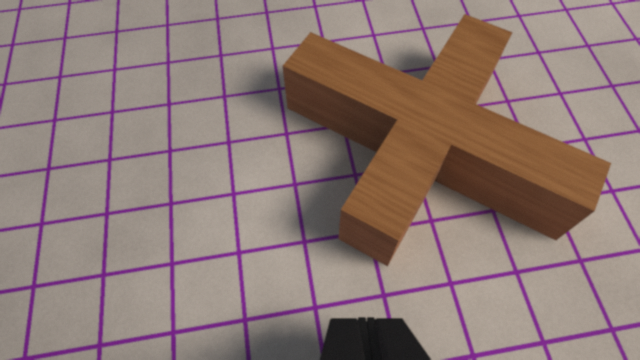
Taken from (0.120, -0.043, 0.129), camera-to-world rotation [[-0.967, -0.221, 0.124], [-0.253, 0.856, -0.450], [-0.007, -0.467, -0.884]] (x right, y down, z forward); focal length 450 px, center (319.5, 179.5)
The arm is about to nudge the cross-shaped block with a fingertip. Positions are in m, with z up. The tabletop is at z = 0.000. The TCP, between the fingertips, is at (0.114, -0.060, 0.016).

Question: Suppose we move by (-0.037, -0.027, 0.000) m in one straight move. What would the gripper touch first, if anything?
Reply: Nothing

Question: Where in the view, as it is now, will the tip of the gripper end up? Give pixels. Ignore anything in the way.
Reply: (530, 274)

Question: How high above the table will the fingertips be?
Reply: 0.016 m

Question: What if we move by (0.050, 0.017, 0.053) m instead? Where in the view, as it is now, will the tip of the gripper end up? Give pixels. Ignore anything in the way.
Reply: (0, 315)

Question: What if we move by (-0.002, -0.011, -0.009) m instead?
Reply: (378, 309)
